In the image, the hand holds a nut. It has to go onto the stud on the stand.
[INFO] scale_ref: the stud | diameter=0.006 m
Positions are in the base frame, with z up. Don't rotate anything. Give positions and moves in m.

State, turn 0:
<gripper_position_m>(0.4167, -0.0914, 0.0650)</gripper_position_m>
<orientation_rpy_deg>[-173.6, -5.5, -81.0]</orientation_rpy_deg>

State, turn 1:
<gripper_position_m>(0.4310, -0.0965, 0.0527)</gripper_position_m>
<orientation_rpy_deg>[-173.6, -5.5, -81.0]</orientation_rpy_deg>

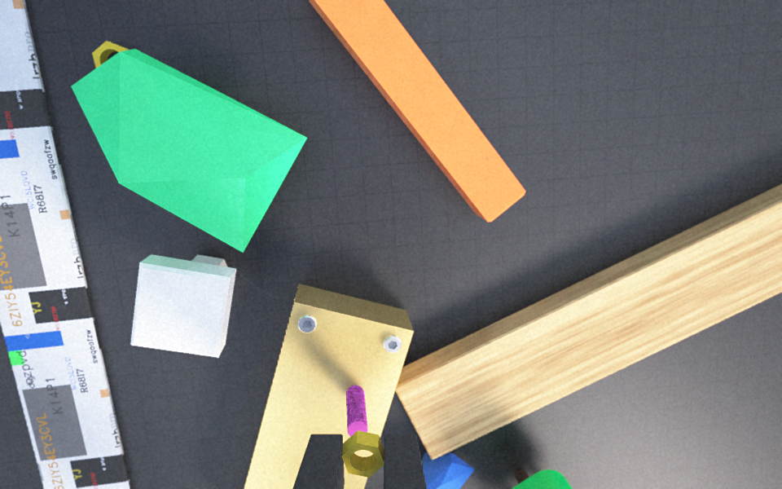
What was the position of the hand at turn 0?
(0.4167, -0.0914, 0.0650)
